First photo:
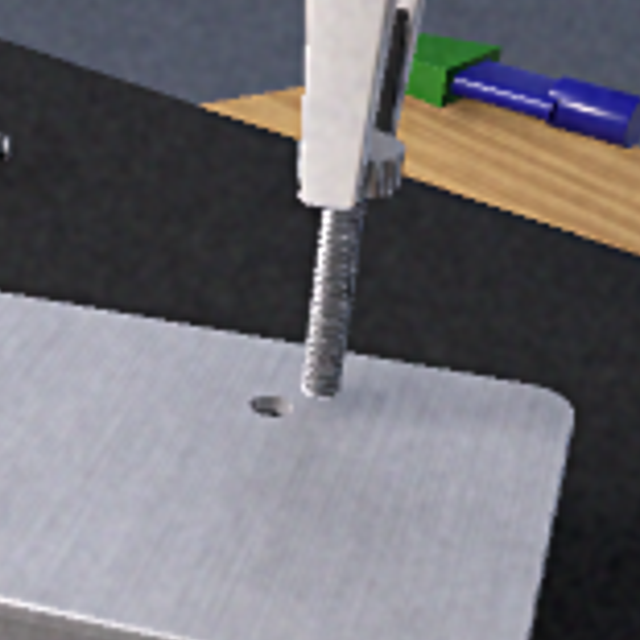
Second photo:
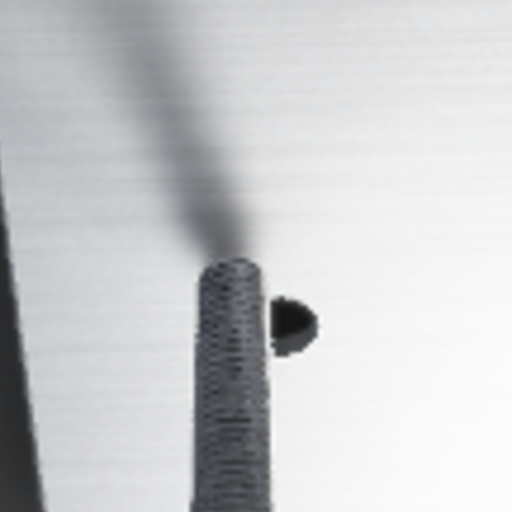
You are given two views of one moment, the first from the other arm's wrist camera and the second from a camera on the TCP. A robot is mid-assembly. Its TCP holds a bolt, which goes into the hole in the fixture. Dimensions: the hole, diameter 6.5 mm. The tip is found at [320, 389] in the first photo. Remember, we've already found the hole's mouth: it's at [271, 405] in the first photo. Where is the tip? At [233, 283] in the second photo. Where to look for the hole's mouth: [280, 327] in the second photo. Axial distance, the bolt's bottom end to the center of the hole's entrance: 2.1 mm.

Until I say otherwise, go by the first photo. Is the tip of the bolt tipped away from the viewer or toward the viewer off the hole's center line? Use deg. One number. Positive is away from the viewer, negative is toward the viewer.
0
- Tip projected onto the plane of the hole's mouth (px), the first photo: [318, 402]
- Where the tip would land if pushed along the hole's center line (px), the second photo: [233, 268]
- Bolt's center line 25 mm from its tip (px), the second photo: [233, 501]
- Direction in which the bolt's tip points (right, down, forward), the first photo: [-0.03, 0.82, 0.57]
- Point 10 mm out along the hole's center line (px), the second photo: [283, 405]
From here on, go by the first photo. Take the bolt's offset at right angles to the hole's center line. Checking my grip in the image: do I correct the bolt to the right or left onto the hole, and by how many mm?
Left, 6.9 mm
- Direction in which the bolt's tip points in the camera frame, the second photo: [0.00, -0.58, 0.82]
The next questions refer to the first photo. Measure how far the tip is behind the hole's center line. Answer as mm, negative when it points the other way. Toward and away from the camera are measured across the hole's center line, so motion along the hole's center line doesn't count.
2.7
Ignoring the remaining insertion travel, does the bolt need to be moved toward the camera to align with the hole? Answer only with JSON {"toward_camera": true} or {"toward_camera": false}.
{"toward_camera": true}
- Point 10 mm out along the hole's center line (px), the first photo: [278, 345]
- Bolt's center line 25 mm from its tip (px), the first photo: [341, 233]
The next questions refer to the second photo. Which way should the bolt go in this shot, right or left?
It should go right.
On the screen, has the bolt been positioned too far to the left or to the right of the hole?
It has been positioned too far to the left.
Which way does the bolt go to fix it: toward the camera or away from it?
Away from the camera, 6.3 mm.
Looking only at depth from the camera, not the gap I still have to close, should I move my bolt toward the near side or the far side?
Toward the far side.
